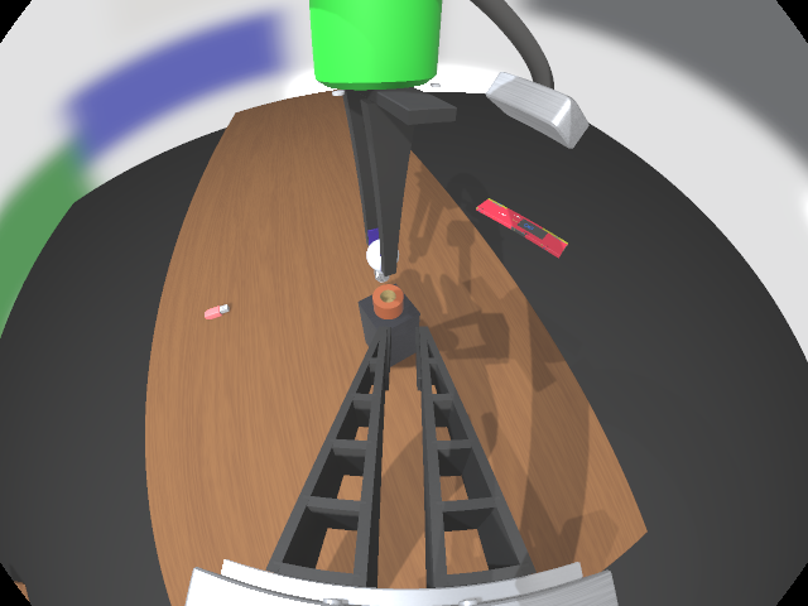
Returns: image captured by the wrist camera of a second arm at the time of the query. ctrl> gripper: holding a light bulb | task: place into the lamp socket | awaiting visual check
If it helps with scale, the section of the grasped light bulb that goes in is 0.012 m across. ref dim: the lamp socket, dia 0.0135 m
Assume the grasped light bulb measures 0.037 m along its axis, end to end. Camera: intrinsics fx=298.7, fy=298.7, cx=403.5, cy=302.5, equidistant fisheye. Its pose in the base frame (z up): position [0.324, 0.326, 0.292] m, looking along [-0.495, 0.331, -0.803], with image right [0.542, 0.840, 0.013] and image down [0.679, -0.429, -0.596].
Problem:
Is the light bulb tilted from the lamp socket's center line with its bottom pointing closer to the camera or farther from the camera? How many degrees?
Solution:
Can't tell exactly from this view: somewhere between 1 degree closer and 33 degrees farther. A closer look or another angle would help.
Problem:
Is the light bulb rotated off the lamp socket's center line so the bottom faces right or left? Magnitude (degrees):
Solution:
Can't tell exactly from this view: probably between 17 degrees left and 17 degrees right. A closer look or another angle would help.
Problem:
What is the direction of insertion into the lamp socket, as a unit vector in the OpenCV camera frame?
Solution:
[-0.01, 0.60, 0.80]
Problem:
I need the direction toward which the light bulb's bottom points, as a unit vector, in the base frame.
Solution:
[-0.14, 0.01, -0.99]
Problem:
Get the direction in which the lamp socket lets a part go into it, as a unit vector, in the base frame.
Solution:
[0.00, 0.00, -1.00]
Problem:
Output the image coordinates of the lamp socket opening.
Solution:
(388, 296)
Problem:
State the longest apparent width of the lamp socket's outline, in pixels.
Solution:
16
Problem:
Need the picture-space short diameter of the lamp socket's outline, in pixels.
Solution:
12
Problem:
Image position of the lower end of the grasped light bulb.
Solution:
(382, 276)
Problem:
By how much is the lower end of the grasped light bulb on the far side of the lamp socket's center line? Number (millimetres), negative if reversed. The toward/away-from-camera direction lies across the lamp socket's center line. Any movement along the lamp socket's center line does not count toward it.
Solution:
-1
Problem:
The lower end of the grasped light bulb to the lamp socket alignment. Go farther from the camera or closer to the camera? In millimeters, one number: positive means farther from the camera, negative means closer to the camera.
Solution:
1
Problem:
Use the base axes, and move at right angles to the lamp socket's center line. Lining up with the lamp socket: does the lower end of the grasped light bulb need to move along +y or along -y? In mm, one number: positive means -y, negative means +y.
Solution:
-4
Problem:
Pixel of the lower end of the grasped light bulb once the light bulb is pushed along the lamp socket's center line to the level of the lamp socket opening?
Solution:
(383, 297)
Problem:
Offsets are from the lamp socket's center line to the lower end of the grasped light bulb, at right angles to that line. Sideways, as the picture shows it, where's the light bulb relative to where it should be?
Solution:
Too far left
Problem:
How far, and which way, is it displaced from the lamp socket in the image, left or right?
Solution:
4 mm left
